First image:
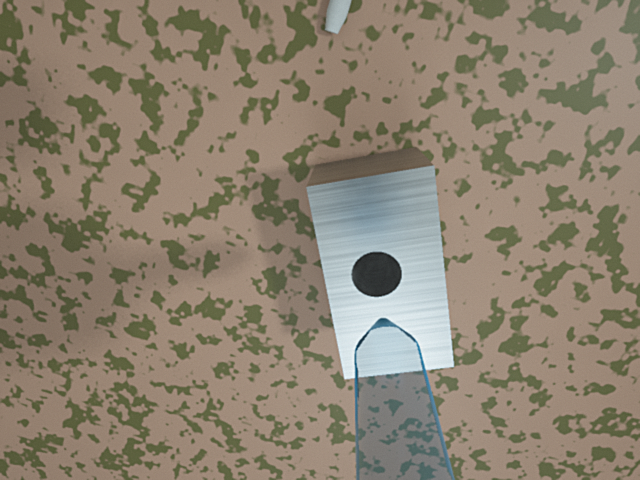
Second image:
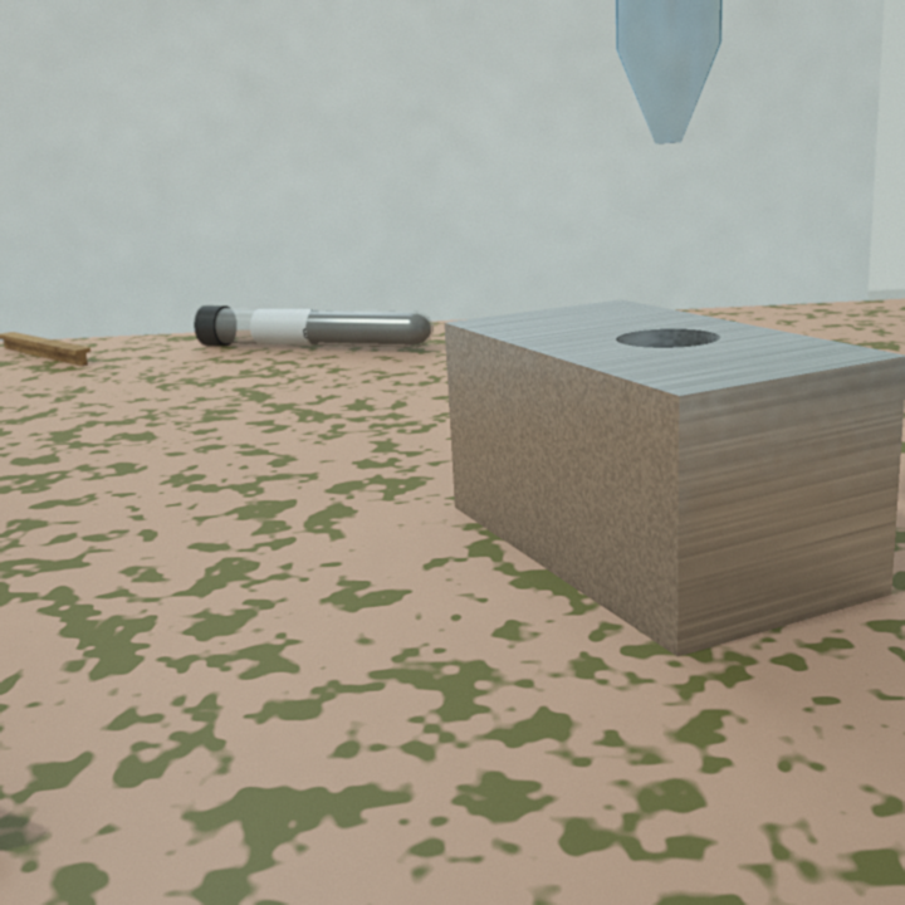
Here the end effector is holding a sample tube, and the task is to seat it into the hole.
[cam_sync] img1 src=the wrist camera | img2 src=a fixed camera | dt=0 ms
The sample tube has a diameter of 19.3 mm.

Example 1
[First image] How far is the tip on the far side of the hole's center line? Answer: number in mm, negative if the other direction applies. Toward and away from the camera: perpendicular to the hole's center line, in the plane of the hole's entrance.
0.0
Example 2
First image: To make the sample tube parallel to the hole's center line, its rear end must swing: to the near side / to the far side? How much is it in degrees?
0°
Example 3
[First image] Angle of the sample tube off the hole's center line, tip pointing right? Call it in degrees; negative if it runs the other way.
0
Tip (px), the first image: (383, 323)
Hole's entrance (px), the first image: (376, 274)
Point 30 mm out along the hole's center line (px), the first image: (381, 312)
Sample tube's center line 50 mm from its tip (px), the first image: (399, 444)
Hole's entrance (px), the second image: (667, 337)
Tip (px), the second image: (668, 143)
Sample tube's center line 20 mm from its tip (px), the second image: (668, 30)
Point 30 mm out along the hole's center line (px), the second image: (668, 183)
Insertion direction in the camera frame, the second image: [0.05, 0.96, 0.28]
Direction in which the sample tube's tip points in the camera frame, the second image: [0.05, 0.96, 0.28]
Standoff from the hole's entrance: 37.4 mm
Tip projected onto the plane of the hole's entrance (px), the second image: (667, 337)
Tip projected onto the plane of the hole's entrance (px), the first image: (376, 274)
